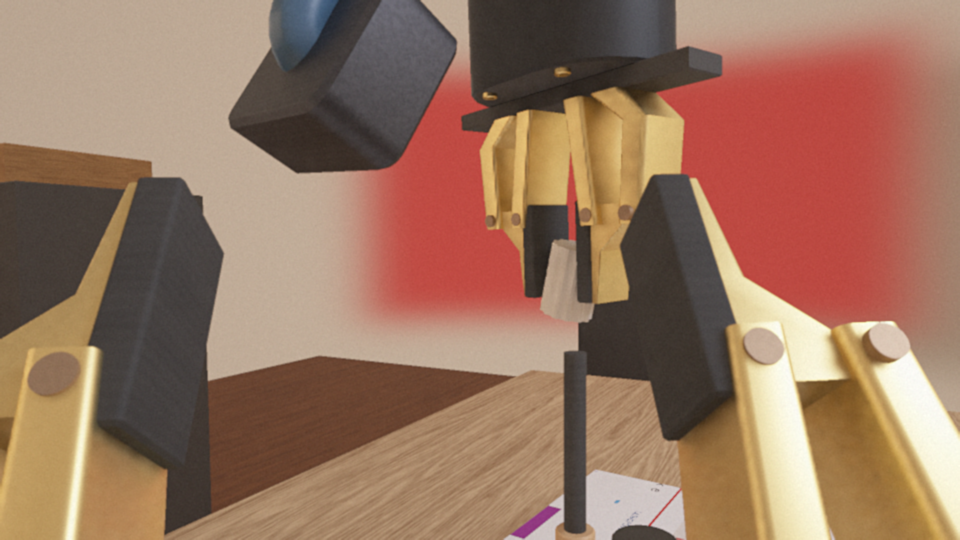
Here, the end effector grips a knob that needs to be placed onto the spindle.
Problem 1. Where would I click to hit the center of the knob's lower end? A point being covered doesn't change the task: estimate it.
(565, 312)

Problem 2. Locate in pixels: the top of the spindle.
(574, 352)

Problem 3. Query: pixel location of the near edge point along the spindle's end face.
(575, 354)

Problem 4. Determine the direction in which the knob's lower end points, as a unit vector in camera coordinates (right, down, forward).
[-0.16, 0.95, 0.26]

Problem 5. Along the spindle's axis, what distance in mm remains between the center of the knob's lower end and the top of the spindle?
14 mm

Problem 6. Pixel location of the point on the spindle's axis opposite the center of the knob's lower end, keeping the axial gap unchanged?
(574, 311)

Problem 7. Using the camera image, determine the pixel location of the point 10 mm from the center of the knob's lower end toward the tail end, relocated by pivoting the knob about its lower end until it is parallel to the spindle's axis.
(565, 283)

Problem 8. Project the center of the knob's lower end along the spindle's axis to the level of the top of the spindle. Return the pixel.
(565, 354)

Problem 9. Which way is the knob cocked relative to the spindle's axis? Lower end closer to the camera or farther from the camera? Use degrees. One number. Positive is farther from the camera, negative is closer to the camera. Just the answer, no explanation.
12

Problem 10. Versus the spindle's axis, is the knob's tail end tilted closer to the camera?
Yes

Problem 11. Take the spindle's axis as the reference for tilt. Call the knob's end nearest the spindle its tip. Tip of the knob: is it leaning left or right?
Left.

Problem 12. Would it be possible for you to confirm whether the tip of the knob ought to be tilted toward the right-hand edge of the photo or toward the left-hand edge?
It ought to be tilted toward the right-hand edge.

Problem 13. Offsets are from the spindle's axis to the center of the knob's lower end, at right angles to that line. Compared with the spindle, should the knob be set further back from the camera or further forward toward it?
Further back

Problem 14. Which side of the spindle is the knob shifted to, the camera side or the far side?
The camera side, 3 mm.
